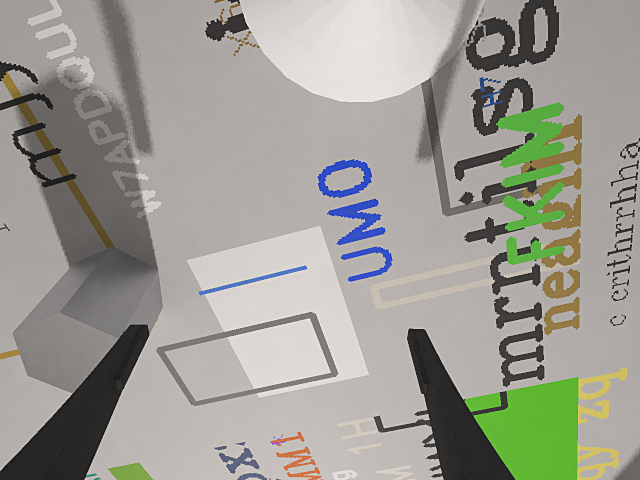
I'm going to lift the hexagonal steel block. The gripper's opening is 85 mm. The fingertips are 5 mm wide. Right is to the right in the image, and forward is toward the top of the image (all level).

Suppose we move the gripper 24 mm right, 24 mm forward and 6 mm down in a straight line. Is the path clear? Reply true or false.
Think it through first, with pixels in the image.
Path of the gripper's tip: [279, 331] to [353, 259]
Height above the table: 32 mm to 26 mm
Nothing is in the way.
Answer: true
